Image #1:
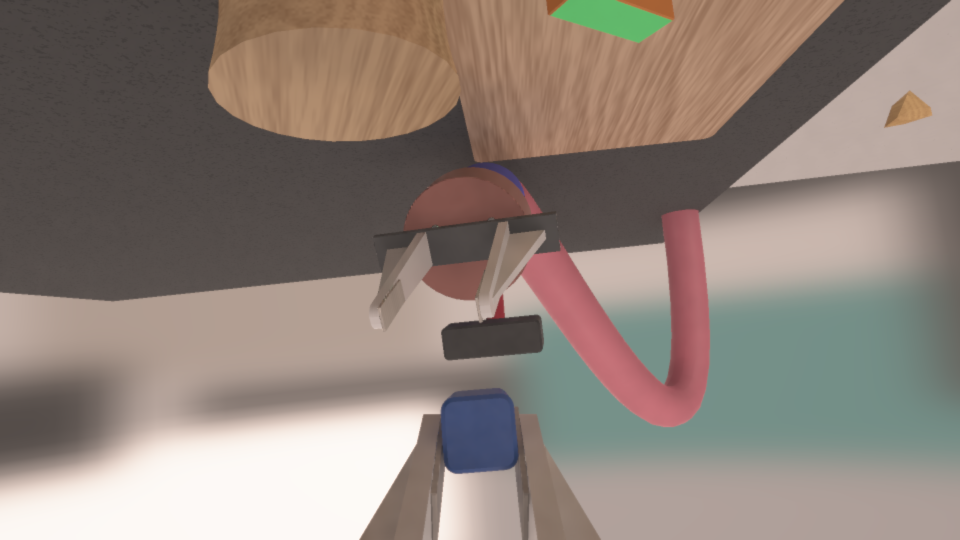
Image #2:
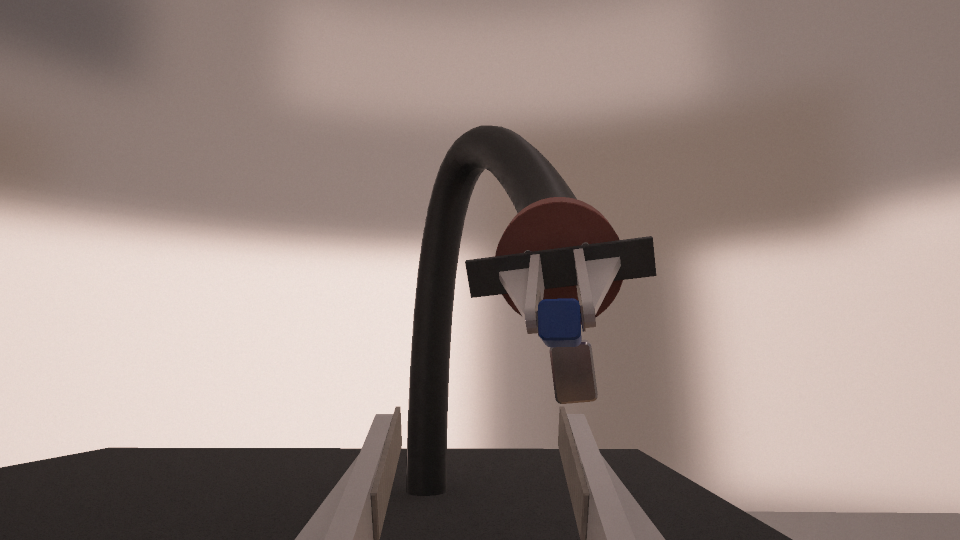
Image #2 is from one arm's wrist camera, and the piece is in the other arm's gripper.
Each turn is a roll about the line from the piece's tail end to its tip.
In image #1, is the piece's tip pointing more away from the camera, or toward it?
Away

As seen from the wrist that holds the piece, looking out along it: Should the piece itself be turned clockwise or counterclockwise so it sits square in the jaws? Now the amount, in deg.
5° clockwise

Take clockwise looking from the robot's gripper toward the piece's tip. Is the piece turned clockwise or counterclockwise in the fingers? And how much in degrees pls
5° counterclockwise
